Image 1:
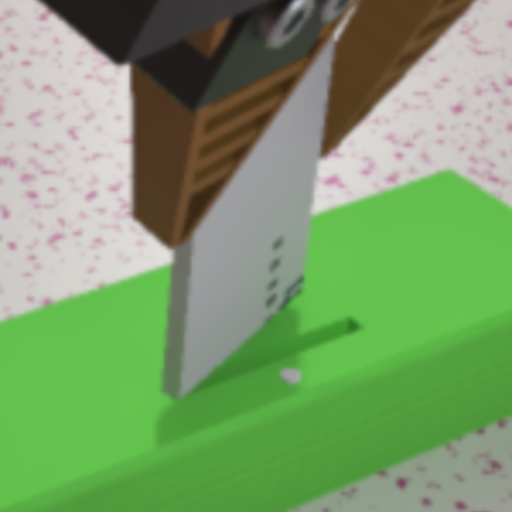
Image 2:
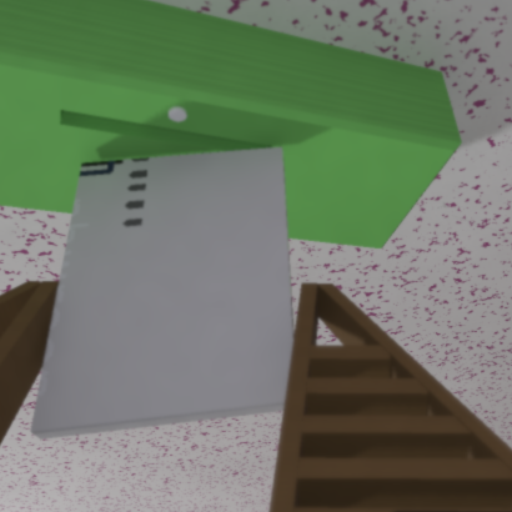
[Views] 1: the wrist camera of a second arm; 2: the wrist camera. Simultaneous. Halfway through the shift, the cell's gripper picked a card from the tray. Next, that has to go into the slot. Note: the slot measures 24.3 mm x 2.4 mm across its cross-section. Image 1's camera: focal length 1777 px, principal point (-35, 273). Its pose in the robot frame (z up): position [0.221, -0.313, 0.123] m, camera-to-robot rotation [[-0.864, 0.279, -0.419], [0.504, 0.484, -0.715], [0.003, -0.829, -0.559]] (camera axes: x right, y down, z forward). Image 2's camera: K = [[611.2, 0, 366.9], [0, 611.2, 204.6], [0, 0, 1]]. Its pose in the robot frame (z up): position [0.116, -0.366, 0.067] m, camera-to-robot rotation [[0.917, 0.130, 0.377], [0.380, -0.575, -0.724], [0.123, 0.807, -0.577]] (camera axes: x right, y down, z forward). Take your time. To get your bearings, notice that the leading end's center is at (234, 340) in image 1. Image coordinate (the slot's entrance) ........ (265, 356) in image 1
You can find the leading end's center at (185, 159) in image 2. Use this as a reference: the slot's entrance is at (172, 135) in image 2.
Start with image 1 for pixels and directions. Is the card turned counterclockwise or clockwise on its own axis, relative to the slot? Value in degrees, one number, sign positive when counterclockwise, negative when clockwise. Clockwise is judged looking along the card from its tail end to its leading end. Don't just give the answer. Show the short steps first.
Across its leading end, its midline runs from (225, 337) to (242, 344)
Matched to the slot, that would run from (227, 335) to (240, 346)
So it's rolled about 21° counterclockwise
Answer: 21
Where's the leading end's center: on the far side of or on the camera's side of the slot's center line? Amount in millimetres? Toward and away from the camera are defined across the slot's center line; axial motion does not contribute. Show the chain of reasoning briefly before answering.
Image 1: leading end at (234, 340), slot at (265, 356)
Image 2: leading end at (185, 159), slot at (172, 135)
Let g be the gap along the axis, d the offset away from image 1's camera, and s the offset to the right in image 1
s ≈ -3.3 mm
In image 1 it looks 1.2 mm out along the axis: 0.81 g + 0.59 d + 0.01 s = 1.2
In image 2 it looks 1.7 mm across the axis (right is positive): -0.73 d - 0.69 s = 1.7
Solving: g = 0.9 mm, d = 0.8 mm
Answer: 0.8 mm to the far side
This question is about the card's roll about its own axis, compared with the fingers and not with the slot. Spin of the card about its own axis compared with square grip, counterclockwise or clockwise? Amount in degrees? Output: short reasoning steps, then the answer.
Across its leading end, its midline runs from (225, 337) to (242, 344)
Square in the fingers, that would run from (225, 337) to (242, 344)
So it's rolled about 0°
Answer: 0 deg
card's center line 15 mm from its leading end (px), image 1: (247, 216)
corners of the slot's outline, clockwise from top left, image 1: (160, 387), (349, 316), (364, 328), (174, 400)
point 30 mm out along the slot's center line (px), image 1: (296, 96)
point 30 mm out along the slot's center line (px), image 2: (152, 378)
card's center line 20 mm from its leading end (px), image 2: (176, 305)
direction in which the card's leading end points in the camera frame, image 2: [-0.12, -0.81, 0.58]
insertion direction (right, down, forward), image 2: [-0.12, -0.81, 0.58]
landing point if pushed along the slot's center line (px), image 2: (185, 152)
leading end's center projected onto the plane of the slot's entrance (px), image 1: (233, 349)
